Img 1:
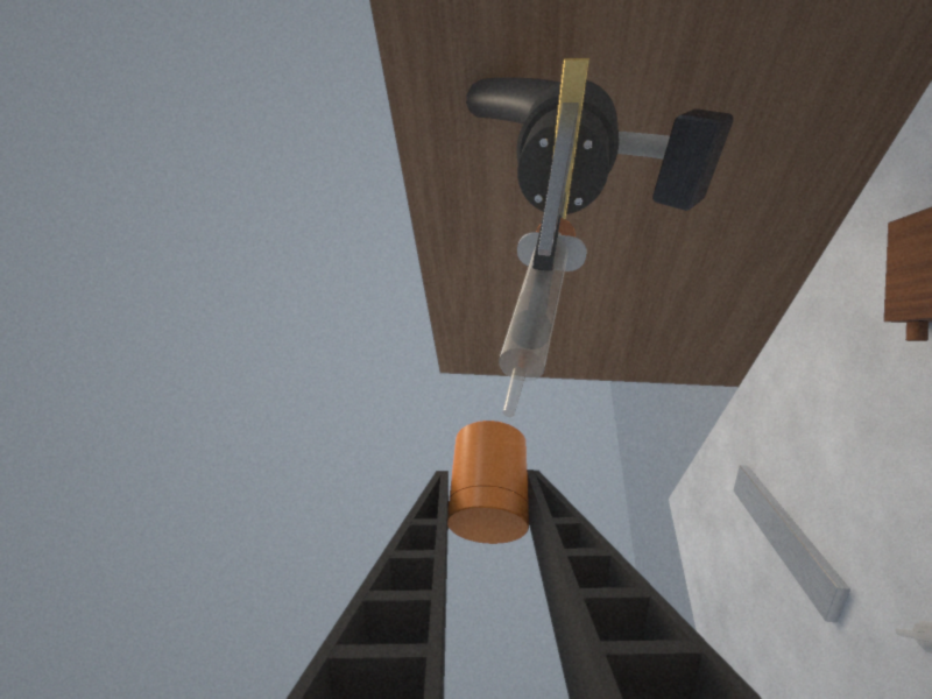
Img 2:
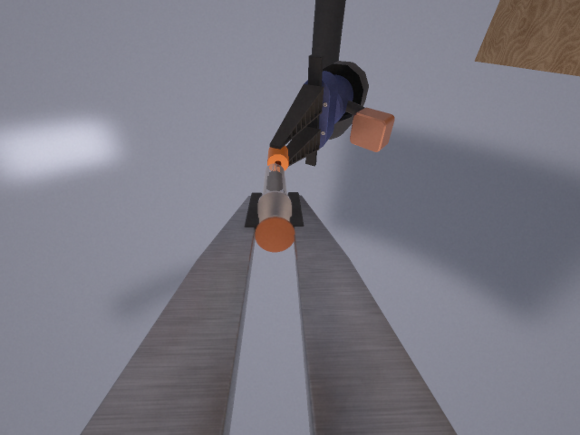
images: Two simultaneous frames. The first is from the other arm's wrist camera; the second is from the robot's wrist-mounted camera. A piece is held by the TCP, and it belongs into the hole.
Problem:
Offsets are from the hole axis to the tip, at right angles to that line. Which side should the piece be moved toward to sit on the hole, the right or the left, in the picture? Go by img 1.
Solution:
left

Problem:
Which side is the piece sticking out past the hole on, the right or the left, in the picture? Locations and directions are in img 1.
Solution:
right

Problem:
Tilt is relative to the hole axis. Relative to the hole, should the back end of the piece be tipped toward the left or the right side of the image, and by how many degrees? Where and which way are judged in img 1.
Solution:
Toward the left side, 12 degrees

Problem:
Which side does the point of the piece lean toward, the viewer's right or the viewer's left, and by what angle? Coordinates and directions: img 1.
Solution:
The viewer's left, 12°

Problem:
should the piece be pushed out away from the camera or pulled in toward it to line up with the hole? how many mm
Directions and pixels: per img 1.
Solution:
pulled in toward the camera, 2.7 mm
